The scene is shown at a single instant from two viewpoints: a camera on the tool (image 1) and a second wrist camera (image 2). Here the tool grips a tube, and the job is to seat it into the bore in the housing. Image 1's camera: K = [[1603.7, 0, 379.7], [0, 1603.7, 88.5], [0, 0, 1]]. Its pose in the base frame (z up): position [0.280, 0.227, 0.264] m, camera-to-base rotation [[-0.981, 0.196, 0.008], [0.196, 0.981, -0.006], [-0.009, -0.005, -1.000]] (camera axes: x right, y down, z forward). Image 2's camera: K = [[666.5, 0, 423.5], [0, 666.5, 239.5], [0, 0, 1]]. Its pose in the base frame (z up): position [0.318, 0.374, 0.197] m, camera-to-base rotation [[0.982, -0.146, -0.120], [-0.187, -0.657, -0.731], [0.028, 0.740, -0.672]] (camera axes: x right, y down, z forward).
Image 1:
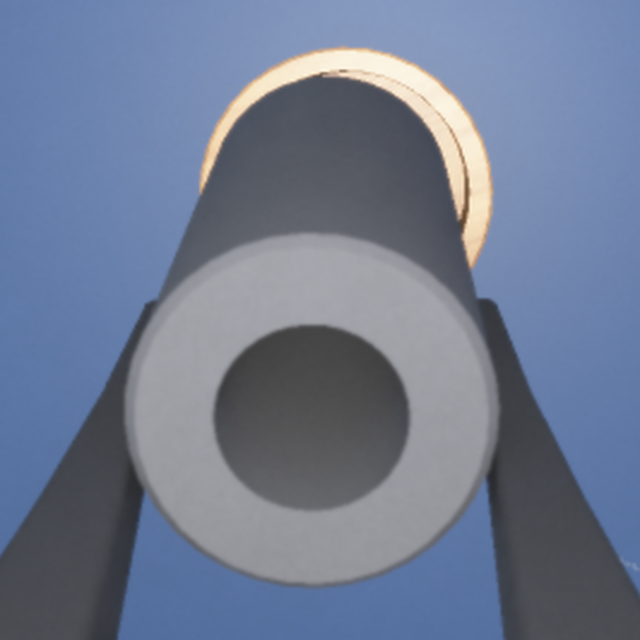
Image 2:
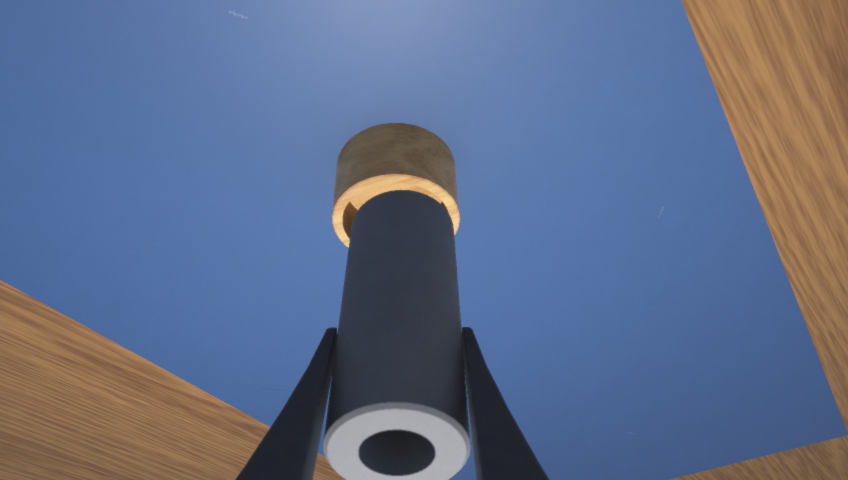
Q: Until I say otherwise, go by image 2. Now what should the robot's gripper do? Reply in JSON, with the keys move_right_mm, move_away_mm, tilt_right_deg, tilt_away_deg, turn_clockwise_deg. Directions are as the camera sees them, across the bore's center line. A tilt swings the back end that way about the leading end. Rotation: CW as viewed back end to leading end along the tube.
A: {"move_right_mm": -1.8, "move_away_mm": -0.3, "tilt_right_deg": 1, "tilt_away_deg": 10, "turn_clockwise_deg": 0}
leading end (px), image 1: (330, 193)
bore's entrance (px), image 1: (345, 194)
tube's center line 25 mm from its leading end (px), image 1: (325, 249)
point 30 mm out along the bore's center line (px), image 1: (337, 211)
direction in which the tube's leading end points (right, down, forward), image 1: [-0.01, -0.18, 0.98]
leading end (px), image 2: (402, 232)
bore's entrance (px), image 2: (396, 222)
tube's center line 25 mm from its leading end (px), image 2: (401, 291)
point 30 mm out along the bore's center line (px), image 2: (396, 306)
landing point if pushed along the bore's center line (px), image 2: (402, 223)
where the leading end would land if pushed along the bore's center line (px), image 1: (331, 191)
